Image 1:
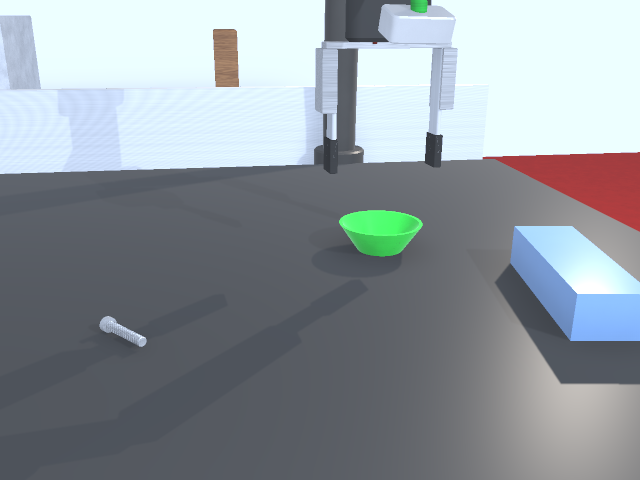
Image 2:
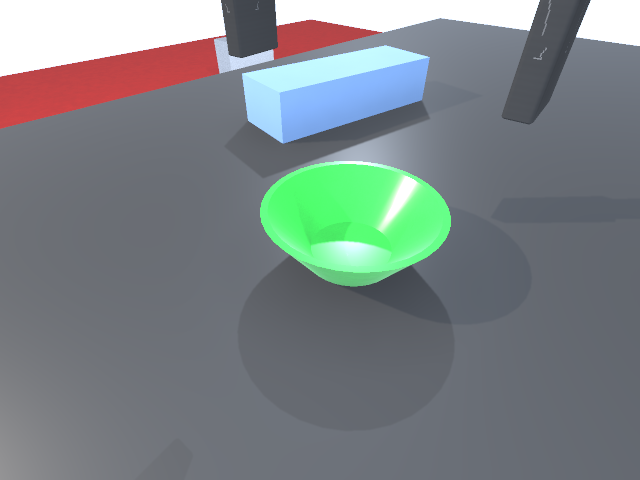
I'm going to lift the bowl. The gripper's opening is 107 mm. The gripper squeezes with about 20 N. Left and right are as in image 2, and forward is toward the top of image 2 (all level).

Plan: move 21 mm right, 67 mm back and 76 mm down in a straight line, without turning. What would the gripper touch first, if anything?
The bowl
